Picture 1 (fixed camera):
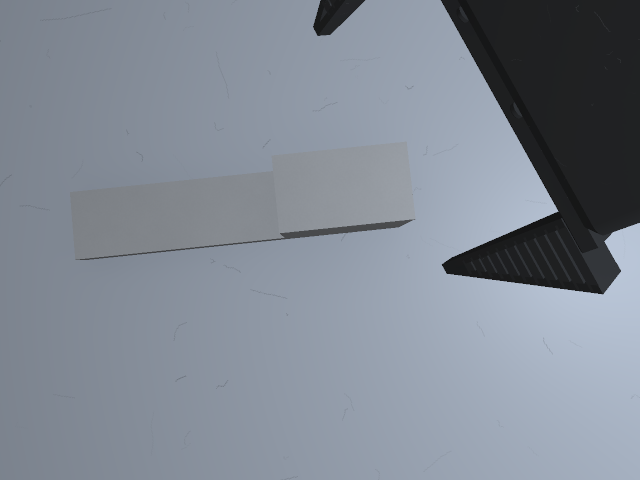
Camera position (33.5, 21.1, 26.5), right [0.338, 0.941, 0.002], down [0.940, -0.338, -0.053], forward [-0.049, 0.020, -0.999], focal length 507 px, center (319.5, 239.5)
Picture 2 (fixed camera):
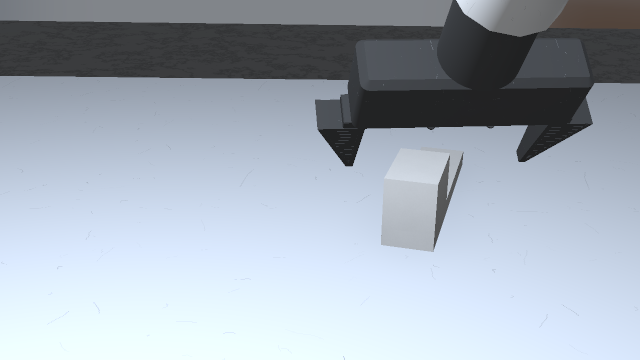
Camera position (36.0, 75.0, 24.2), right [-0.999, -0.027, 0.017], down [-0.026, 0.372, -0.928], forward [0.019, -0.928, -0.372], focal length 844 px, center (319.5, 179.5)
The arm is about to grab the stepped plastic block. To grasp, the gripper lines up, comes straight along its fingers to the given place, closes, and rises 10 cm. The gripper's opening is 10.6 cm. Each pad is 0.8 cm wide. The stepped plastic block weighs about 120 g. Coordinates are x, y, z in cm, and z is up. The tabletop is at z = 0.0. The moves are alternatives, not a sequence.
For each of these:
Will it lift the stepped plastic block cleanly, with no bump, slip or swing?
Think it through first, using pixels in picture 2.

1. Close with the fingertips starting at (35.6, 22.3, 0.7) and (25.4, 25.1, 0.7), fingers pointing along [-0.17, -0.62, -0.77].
Open fingertips: (340, 212) and (497, 233)
Their height above the table: 0.7 cm
Way in: clear.
The fingers overlap it by 4.5 cm from their tips.
Width at the pads: 3.4 cm
Once gripped, the pads press on it head-on.
Weight: about 120 g
Center of mass: (421, 191)
The pads can hold that.
Answer: Yes

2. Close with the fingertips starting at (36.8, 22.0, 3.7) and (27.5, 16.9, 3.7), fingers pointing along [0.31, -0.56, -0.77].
Open fingertips: (324, 169) and (453, 147)
Their height above the table: 3.7 cm
Way in: clear.
The fingers overlap it by 1.6 cm from their tips.
They meet a corner or a slope.
That's too steep for friction to hold.
Answer: No

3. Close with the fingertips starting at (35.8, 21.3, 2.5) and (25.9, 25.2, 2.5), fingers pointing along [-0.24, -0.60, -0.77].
Open fingertips: (338, 182) and (492, 209)
Their height above the table: 2.5 cm
Way in: clear.
The fingers overlap it by 3.1 cm from their tips.
Width at the pads: 3.6 cm
Once gripped, the pads press on it head-on.
Weight: about 120 g
Center of mass: (421, 191)
The pads can hold that.
Answer: Yes
